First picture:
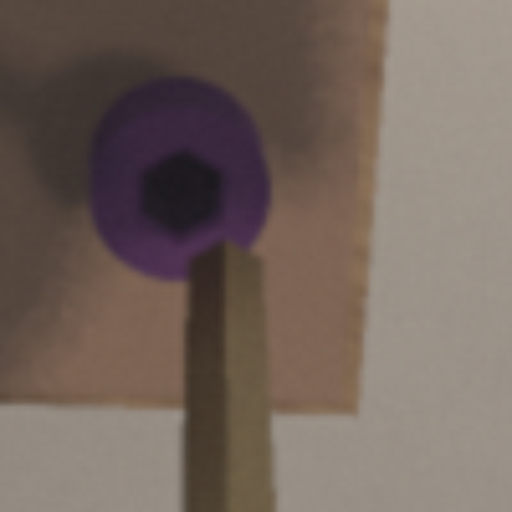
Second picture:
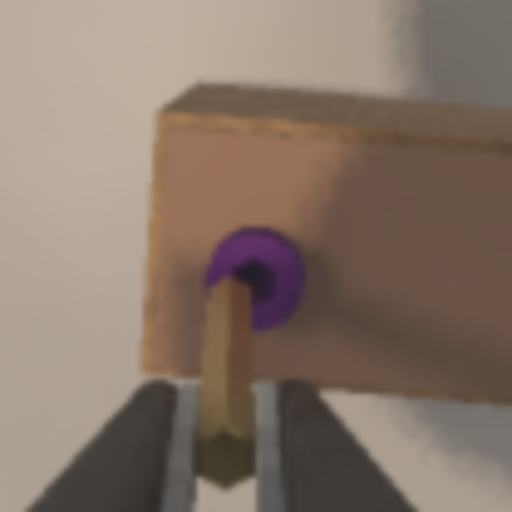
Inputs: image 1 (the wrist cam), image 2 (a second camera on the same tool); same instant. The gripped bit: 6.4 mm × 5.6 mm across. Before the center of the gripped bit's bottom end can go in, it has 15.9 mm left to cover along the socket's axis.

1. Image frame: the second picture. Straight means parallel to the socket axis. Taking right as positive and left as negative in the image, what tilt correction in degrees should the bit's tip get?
3°

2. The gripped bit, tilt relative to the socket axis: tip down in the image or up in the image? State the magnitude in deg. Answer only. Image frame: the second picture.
0°

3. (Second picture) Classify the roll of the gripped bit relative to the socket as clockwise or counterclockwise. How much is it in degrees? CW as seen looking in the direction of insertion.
counterclockwise, 4°

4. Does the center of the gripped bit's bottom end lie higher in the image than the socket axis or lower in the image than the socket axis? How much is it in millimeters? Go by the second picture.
higher, 1.0 mm

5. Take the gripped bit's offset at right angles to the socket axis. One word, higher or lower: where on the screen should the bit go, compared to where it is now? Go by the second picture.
lower

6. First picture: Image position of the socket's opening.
(180, 195)

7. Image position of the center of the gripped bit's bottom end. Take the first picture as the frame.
(225, 277)

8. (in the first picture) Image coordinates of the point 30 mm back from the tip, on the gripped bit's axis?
(227, 448)

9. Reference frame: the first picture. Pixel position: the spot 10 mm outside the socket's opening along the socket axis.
(185, 238)

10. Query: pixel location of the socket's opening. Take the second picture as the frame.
(254, 284)

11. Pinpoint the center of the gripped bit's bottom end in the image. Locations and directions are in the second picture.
(229, 299)

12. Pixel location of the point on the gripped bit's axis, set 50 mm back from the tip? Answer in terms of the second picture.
(227, 403)

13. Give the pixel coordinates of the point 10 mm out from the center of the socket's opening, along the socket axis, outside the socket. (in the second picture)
(251, 298)

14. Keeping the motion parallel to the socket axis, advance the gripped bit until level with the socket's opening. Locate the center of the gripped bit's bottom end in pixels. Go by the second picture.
(235, 276)

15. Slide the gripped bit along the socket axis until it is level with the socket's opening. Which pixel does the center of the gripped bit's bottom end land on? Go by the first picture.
(214, 206)
